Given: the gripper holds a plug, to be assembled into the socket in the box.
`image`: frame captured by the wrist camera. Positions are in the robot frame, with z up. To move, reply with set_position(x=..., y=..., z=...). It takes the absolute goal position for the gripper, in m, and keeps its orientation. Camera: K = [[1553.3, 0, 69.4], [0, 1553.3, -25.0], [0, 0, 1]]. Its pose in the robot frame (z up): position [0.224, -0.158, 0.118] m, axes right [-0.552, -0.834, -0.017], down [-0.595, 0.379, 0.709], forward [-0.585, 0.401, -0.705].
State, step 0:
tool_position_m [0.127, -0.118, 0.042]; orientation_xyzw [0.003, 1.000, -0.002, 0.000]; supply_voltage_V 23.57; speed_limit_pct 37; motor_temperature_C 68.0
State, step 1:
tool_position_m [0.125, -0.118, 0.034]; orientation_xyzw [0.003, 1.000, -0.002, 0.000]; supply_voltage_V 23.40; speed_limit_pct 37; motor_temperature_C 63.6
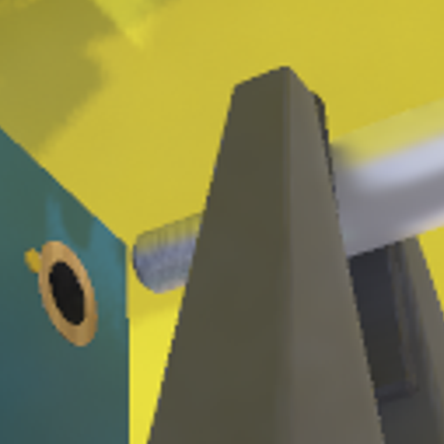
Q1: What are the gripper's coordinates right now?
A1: [0.125, -0.118, 0.034]
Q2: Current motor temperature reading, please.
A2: 63.6 C
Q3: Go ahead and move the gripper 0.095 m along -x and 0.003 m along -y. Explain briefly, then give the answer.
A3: Now at [0.125, -0.118, 0.034]
Move by [-0.095, -0.003, 0.000]
x: 0.125 - 0.095 = 0.030
y: -0.118 - 0.003 = -0.121
z: 0.034 + 0.000 = 0.034
=> set_position(x=0.030, y=-0.121, z=0.034)
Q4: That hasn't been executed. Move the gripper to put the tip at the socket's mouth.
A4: set_position(x=0.125, y=-0.110, z=0.034)
